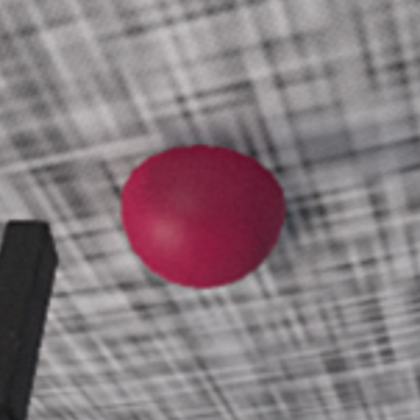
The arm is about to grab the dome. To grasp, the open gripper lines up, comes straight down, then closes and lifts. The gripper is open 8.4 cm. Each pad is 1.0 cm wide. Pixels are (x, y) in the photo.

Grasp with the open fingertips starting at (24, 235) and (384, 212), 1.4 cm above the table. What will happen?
It slips out of the fingers as they lift.
